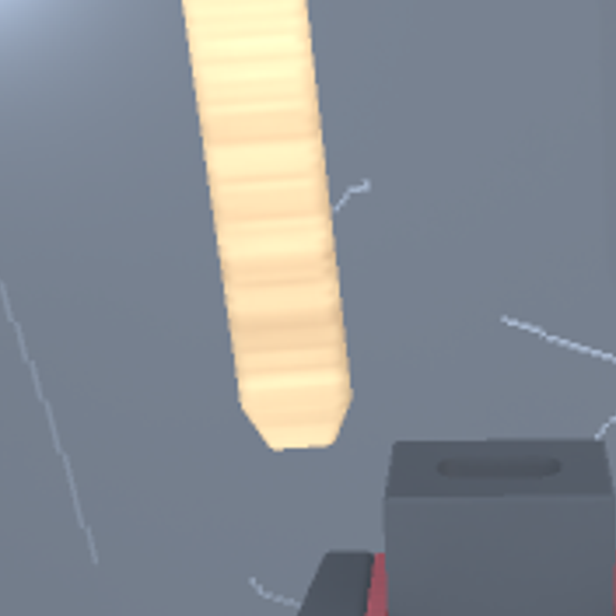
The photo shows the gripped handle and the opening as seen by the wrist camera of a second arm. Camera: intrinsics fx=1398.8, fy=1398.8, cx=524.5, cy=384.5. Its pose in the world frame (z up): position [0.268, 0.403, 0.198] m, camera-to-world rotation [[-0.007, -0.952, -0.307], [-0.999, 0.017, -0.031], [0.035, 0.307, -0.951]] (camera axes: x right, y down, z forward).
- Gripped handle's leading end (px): (302, 443)
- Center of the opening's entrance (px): (499, 466)
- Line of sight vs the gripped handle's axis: 68°
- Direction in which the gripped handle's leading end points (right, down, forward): [0.06, 0.94, 0.35]
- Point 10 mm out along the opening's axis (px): (497, 356)
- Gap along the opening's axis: 0.0003 m
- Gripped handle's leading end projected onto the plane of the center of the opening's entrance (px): (302, 446)
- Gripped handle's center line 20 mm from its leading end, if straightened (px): (287, 222)

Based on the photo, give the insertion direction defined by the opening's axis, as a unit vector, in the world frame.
[-1.00, 0.00, -0.05]

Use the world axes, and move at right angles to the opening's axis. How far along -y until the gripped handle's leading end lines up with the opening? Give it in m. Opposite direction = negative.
0.0174

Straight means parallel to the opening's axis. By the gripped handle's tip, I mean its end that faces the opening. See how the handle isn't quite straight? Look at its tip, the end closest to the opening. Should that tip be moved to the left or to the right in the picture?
Left

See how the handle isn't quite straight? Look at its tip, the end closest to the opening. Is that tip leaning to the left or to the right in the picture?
Right

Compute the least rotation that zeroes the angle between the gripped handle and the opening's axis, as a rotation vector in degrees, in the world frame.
[0, 0, -3]

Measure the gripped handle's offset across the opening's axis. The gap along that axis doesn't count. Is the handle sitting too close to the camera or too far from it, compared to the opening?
Too far

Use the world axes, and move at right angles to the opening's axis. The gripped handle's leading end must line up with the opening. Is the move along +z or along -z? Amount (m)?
0.0052 m +z
